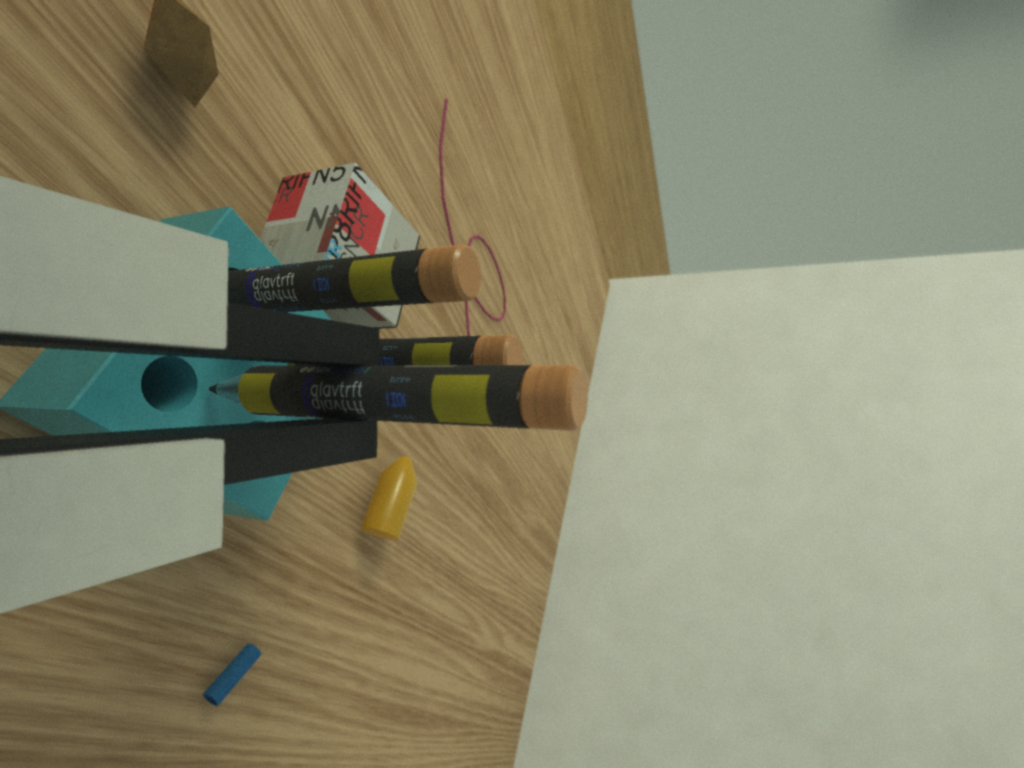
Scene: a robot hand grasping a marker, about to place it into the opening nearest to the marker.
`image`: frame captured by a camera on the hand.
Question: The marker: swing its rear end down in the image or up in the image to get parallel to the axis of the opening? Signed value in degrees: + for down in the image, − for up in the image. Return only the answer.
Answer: 0

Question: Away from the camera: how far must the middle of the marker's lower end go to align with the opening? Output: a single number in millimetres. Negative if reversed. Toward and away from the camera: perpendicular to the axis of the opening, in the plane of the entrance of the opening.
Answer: -12.5

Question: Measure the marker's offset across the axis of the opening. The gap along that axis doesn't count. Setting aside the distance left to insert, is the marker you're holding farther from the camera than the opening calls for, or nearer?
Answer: Farther

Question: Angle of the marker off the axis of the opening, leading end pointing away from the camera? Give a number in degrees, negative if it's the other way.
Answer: 0

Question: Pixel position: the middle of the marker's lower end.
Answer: [210, 388]

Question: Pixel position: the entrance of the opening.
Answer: [170, 384]

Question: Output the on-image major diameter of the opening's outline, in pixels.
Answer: 57 px

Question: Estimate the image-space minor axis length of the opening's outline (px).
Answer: 56 px

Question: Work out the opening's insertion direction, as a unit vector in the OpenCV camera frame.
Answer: [-0.91, -0.01, 0.41]

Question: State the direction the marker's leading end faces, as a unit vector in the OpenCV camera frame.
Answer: [-0.91, -0.01, 0.41]

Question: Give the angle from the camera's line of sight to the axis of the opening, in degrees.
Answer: 33 deg

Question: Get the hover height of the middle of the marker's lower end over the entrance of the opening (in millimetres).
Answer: 1.8 mm

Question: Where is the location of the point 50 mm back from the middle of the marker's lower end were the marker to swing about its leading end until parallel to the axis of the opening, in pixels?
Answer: [323, 391]

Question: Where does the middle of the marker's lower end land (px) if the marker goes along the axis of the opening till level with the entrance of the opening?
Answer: [207, 388]

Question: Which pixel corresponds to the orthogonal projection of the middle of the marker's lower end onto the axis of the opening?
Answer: [174, 384]
